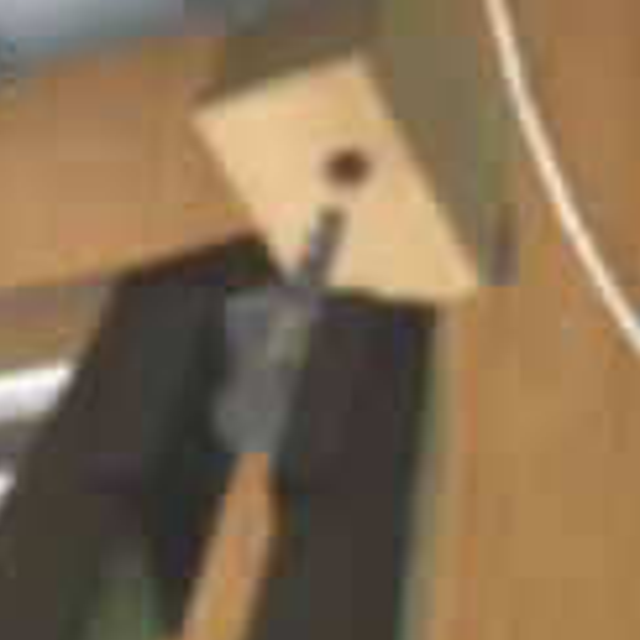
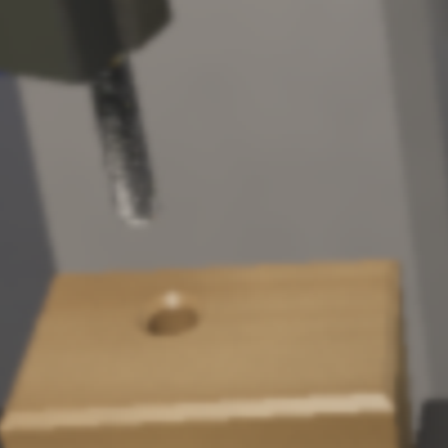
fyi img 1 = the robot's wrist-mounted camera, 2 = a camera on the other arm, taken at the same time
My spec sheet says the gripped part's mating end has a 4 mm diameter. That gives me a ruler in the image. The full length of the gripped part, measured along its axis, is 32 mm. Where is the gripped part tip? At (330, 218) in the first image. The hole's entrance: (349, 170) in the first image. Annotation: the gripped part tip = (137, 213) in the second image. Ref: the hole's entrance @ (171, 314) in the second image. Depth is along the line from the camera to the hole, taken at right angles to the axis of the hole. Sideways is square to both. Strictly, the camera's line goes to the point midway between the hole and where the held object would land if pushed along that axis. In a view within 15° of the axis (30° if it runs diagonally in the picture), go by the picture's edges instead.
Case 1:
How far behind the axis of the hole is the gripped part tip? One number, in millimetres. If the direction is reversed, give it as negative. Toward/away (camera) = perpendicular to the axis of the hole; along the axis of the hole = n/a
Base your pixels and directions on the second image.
0.9
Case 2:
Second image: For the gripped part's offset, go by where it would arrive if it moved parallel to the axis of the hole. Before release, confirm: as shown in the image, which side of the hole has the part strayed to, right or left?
Left
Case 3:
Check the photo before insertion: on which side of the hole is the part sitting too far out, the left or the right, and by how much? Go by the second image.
The left, 1.2 mm
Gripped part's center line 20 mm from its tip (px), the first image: (291, 336)
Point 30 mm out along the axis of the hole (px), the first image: (297, 335)
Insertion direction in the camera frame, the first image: [0.01, -0.48, 0.88]
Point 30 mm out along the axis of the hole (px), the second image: (117, 40)
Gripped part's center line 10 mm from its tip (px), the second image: (119, 122)
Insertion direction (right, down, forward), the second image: [-0.01, 0.83, 0.56]
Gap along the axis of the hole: 11.7 mm
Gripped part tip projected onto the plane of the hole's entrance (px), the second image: (158, 311)
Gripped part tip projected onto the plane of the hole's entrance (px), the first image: (348, 160)
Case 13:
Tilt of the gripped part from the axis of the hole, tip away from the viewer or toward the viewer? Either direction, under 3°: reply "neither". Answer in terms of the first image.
neither
